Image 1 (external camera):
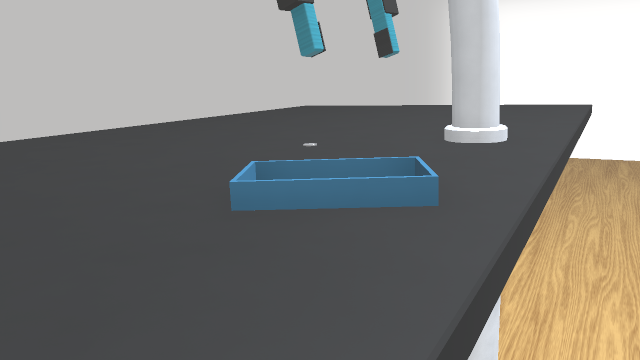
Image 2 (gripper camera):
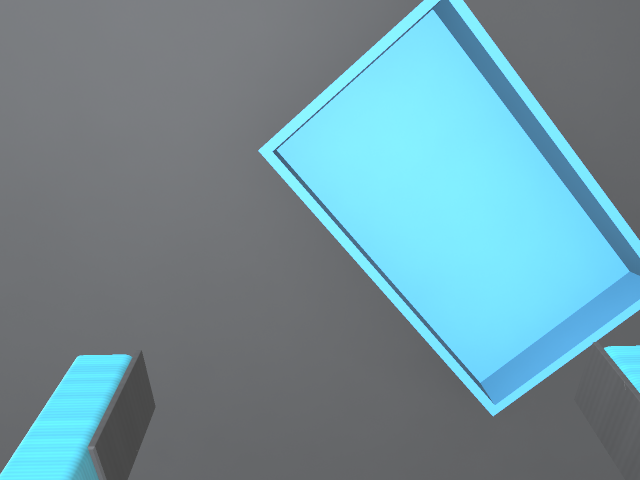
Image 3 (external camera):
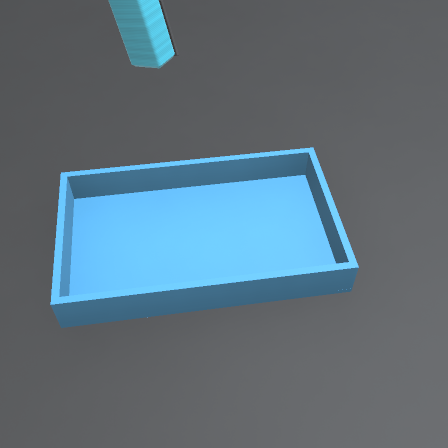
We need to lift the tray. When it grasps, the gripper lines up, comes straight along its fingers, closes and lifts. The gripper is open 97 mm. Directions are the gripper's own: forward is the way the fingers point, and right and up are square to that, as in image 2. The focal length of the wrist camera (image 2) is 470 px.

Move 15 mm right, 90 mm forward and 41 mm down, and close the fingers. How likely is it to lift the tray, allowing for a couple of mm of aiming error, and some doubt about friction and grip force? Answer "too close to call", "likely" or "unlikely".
too close to call

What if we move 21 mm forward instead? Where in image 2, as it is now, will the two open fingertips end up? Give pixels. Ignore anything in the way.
(172, 321) and (541, 315)
